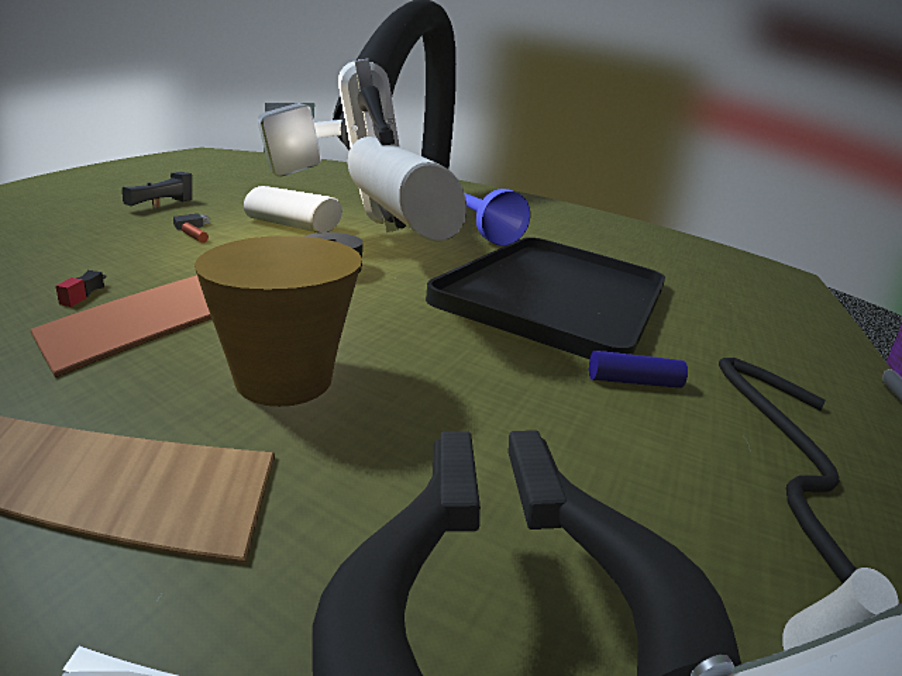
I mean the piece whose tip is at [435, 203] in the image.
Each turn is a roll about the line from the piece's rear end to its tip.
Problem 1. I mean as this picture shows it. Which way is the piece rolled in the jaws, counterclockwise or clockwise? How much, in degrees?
Counterclockwise, 22 degrees

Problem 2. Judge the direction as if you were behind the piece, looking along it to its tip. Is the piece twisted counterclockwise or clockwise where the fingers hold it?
Clockwise

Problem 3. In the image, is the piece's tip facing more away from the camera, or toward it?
Toward

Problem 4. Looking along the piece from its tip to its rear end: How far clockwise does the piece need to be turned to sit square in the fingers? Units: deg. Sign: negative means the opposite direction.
22
